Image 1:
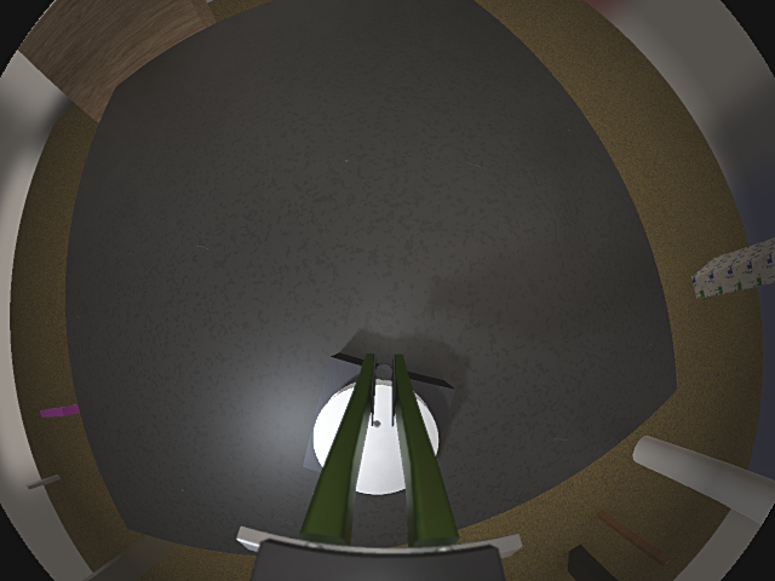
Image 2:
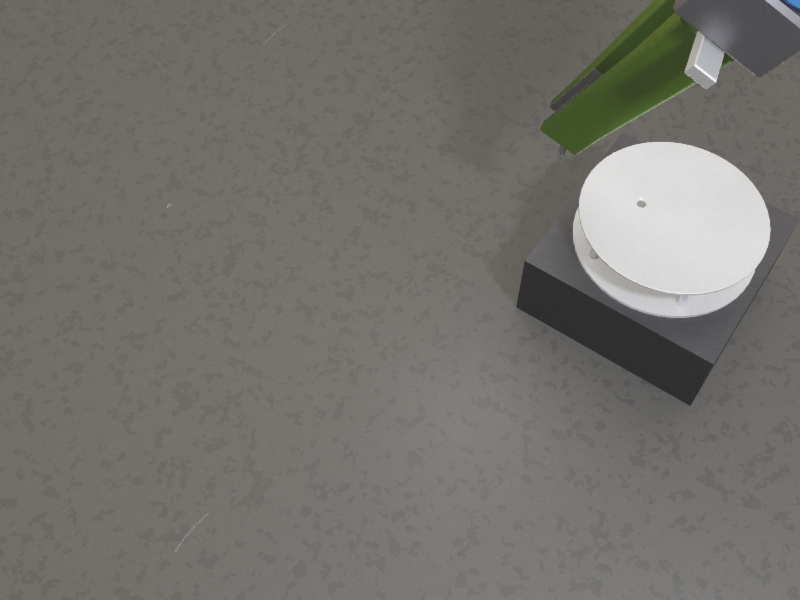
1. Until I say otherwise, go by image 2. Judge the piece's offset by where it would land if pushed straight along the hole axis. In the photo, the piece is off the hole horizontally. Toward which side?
The left side
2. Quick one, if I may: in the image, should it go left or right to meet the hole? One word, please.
right
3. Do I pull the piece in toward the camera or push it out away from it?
Pull it in toward the camera, 8.5 mm.
